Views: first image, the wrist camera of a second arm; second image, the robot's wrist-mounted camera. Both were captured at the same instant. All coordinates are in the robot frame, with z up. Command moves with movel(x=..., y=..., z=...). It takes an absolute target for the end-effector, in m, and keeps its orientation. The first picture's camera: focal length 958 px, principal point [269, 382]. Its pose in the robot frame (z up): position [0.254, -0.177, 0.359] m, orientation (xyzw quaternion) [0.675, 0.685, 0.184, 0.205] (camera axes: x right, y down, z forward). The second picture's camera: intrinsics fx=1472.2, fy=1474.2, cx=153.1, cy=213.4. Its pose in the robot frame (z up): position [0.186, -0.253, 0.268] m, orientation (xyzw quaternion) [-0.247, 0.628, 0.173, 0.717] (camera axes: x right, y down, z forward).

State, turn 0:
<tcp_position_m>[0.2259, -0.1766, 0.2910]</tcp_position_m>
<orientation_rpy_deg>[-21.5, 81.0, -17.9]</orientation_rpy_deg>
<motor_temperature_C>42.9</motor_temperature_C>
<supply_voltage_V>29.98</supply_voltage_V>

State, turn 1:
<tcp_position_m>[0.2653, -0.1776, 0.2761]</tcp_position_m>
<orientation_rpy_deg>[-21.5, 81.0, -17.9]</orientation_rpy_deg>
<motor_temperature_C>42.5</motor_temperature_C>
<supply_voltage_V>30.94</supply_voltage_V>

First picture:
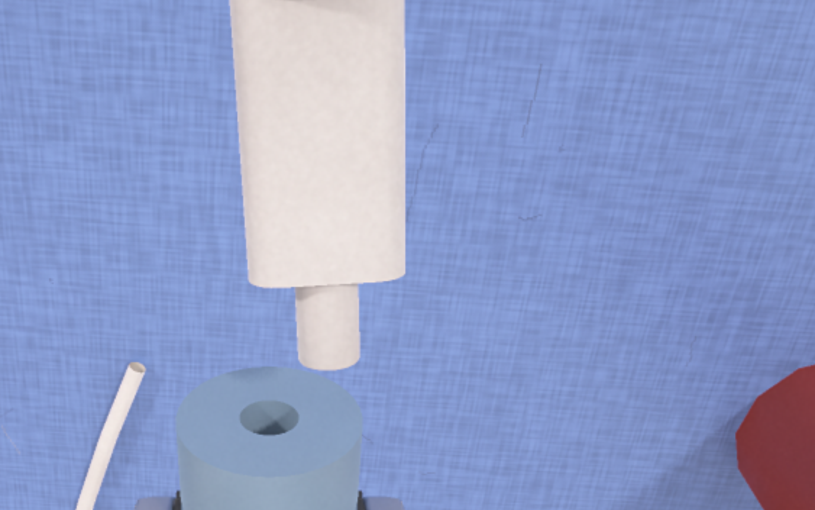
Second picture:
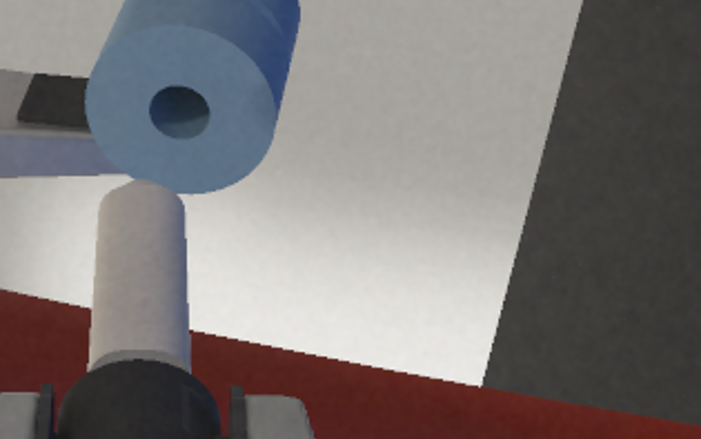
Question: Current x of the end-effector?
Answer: 0.2653 m
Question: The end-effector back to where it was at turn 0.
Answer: movel(x=0.2259, y=-0.1766, z=0.2910)
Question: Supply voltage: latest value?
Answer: 30.94 V
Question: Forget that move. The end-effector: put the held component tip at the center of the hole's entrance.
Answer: movel(x=0.2734, y=-0.1832, z=0.2740)
